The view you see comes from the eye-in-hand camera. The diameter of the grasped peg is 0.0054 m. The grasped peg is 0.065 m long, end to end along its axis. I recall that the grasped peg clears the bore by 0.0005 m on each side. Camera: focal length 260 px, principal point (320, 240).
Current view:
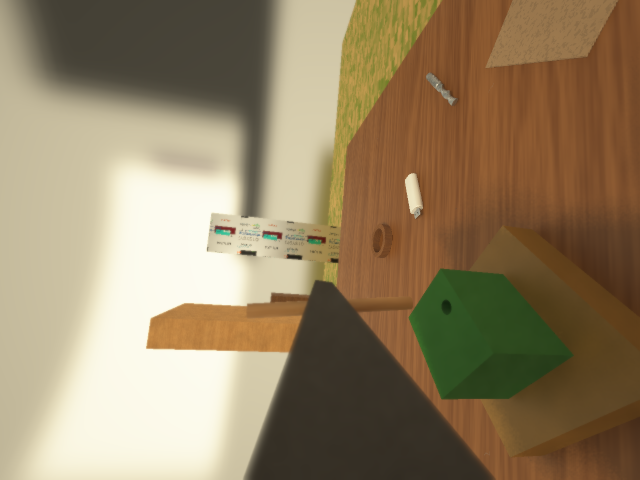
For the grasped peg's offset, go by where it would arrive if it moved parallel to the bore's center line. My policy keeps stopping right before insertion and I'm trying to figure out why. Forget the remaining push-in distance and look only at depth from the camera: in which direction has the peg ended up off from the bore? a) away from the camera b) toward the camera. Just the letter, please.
b
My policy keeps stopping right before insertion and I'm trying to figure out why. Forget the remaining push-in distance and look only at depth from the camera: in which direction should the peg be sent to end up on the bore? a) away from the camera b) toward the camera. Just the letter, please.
a
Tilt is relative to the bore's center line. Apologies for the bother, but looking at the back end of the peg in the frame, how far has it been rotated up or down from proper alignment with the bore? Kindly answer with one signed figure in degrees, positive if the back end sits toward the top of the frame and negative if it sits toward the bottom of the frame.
-6°
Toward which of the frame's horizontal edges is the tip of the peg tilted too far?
Toward the top edge
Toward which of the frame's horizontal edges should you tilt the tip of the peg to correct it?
Toward the bottom edge
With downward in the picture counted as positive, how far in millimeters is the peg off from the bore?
-1 mm
